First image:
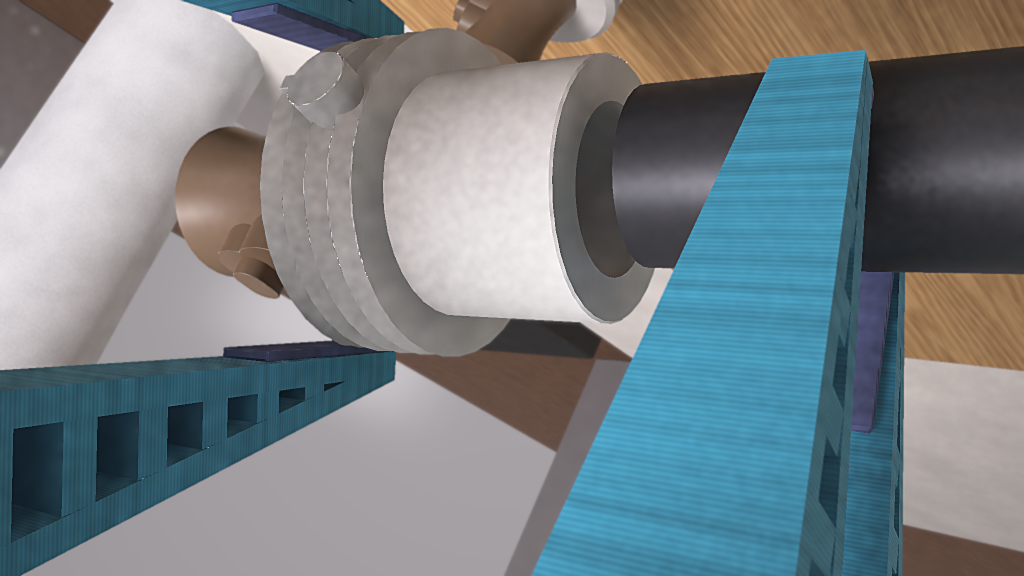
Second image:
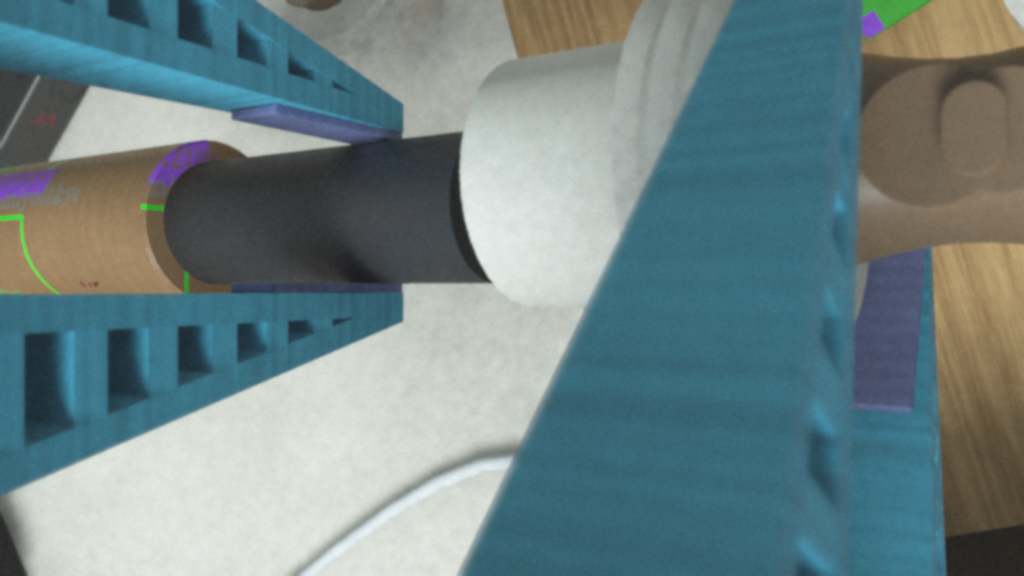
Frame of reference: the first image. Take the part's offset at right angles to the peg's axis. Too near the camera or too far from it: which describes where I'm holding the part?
Too far from it.
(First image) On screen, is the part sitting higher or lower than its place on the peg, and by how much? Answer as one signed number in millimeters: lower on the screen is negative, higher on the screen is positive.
-1.4 mm
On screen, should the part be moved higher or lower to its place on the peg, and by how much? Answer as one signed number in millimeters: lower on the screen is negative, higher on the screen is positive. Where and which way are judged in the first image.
+1.4 mm
